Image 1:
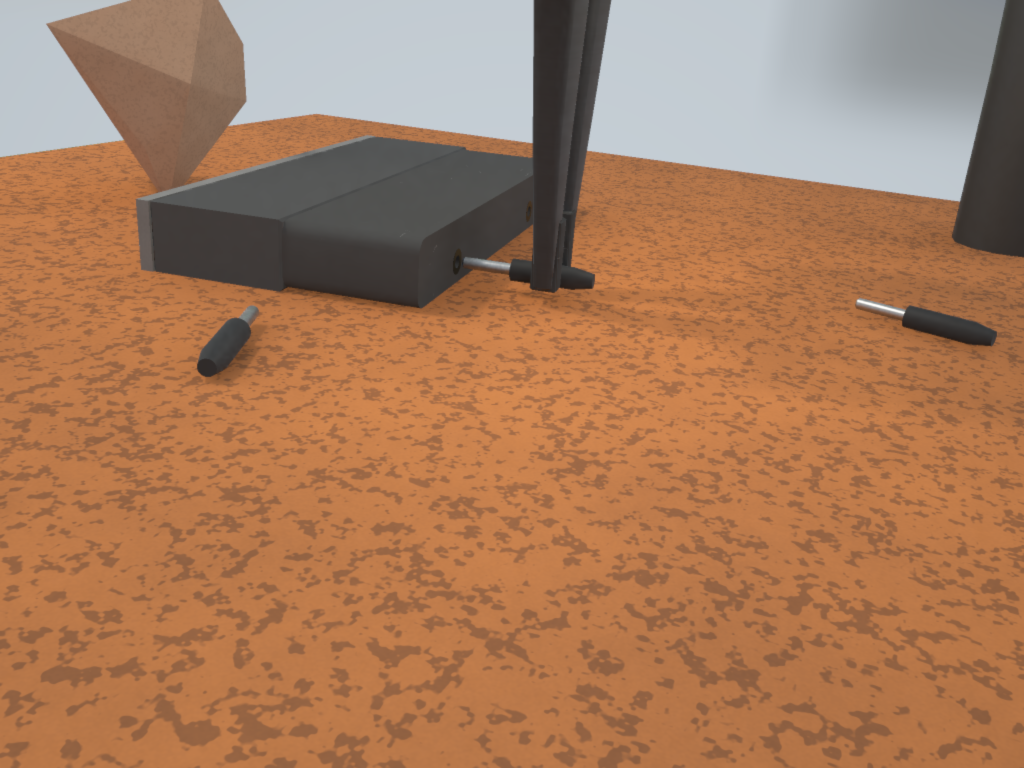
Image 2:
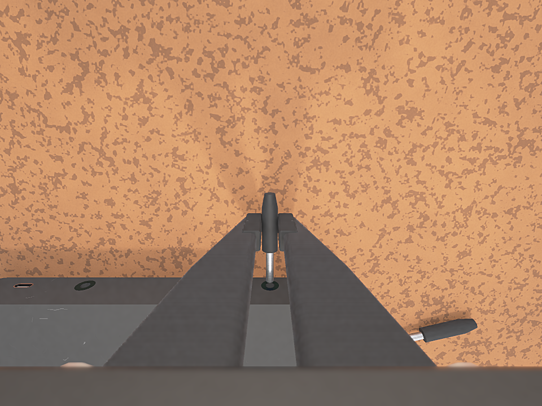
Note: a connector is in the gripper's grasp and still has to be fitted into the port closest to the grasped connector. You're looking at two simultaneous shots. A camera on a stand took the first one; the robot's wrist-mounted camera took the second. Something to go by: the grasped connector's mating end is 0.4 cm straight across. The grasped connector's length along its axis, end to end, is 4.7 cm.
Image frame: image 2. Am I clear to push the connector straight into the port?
Yes. It's lined up and straight, so slide it straight in.
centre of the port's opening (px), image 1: (457, 261)
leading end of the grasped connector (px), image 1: (463, 262)
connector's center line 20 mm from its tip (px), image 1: (517, 270)
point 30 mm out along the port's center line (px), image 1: (539, 273)
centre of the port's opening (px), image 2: (270, 285)
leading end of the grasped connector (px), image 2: (269, 281)
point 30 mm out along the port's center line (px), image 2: (270, 231)
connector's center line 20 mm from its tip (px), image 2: (269, 246)
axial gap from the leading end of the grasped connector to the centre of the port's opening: 2.3 mm
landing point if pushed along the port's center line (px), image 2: (269, 285)
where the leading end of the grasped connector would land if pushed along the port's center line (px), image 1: (457, 261)
